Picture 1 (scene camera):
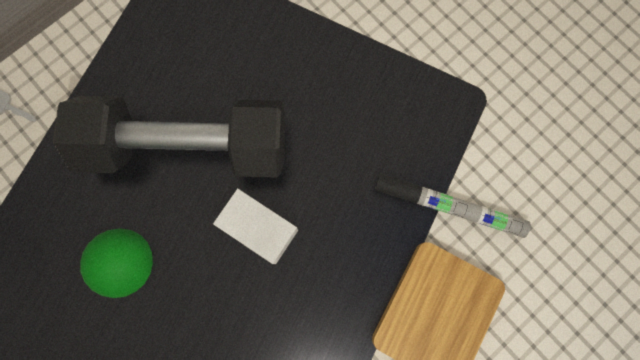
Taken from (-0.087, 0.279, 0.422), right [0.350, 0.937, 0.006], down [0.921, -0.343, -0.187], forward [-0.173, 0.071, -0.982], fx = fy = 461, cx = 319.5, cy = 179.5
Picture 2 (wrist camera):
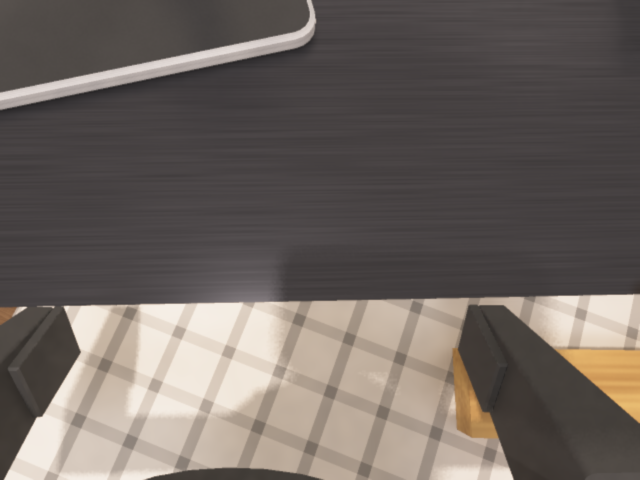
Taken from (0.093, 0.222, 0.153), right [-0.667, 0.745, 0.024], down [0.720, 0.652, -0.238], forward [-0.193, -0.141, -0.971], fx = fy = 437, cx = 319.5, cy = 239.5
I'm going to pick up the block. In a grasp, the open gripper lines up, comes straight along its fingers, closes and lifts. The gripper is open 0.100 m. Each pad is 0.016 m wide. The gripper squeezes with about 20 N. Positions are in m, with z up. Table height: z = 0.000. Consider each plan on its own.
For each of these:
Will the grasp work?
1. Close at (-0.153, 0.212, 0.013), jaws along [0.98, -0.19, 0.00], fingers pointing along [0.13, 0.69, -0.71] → No.
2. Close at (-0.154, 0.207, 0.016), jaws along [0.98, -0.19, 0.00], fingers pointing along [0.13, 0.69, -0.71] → No.
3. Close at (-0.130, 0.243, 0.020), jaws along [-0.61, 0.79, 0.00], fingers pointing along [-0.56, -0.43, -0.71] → Yes.
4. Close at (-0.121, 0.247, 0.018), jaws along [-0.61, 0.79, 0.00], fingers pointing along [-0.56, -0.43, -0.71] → Yes.
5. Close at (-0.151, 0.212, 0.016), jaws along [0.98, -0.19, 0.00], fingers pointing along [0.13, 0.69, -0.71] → No.
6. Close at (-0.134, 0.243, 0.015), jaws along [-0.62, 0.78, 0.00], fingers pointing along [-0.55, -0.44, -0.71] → Yes.
